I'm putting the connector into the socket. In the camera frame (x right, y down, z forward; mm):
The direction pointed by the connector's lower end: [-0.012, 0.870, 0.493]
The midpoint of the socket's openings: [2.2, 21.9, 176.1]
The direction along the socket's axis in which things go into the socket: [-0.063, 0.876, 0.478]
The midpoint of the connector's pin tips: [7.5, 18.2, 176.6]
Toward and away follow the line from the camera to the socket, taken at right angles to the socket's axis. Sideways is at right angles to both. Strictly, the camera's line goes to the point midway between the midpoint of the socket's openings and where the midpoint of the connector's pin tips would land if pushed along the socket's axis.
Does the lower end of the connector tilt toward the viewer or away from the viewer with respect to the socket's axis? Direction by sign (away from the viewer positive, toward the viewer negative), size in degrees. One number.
1
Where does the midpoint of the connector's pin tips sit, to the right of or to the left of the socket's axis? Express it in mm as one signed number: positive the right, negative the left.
5.0
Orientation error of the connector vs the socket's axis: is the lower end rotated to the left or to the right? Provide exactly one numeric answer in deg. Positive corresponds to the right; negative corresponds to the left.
3
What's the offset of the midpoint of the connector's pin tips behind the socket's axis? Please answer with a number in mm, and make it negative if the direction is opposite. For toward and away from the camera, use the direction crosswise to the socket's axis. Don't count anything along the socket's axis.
2.6
